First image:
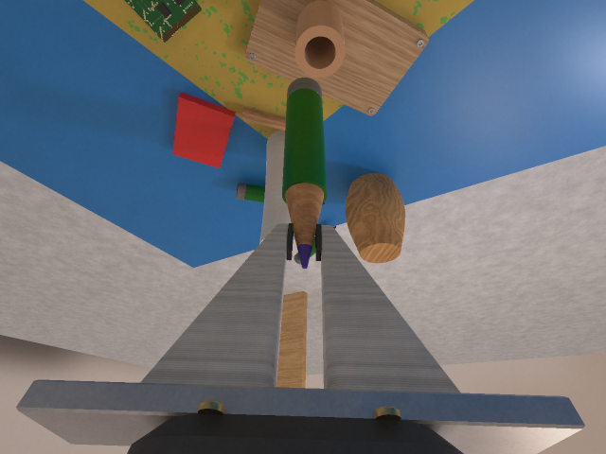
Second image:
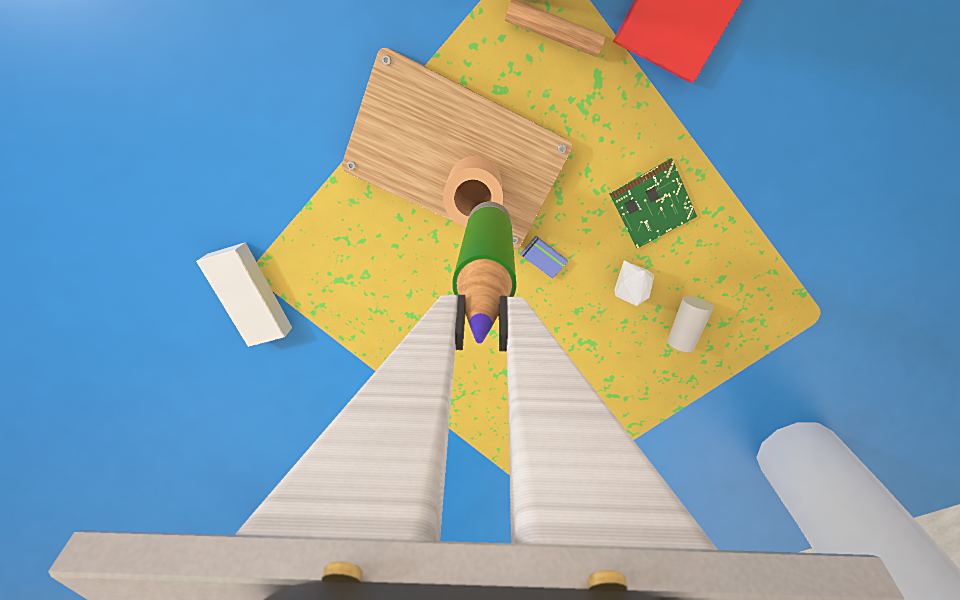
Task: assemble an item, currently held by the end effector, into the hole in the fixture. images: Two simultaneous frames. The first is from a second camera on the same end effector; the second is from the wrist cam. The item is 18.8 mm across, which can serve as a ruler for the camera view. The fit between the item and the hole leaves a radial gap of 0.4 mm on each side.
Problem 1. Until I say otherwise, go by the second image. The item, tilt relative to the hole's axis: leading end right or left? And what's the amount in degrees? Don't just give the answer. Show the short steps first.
Leading end at (489, 222)
50 mm back along its center line: (486, 260)
If it were straight, that would be at (489, 265)
The difference has a component of 3.6 px left
At about 2.97 px/mm, that's 3.6 / 2.97 = 1.2 mm
Its tail end leans asin(1.2 / 50) = 1° that way, so its leading end points right
So: right, 1°
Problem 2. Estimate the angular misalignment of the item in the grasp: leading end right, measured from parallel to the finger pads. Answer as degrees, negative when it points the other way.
1
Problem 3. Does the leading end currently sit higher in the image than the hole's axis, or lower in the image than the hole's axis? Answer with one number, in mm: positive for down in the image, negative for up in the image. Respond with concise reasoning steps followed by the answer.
Leading end at (489, 222), hole at (472, 198)
Gap along the axis ≈ 43.3 mm
Pushed straight in, it lands at (489, 198)
Its miss has a component of 0.4 px up in the image
Scale that way ≈ 1.91 px/mm
Offset = 0.4 / 1.91 = 0.2 mm
So: -0.2
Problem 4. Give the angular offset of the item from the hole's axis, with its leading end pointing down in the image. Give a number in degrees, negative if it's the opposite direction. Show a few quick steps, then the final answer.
Leading end at (489, 222)
50 mm back along its center line: (486, 260)
If it were straight, that would be at (489, 265)
The difference has a component of 5.0 px up in the image
At about 2.77 px/mm, that's 5.0 / 2.77 = 1.8 mm
Its tail end leans asin(1.8 / 50) = 2° that way, so its leading end points down in the image
So: 2
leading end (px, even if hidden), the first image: (304, 92)
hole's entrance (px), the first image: (320, 53)
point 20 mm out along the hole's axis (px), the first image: (320, 70)
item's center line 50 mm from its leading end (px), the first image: (304, 158)
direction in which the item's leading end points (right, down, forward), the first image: [0.00, -0.84, 0.54]
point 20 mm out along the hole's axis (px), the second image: (471, 208)
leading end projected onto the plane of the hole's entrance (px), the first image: (306, 53)
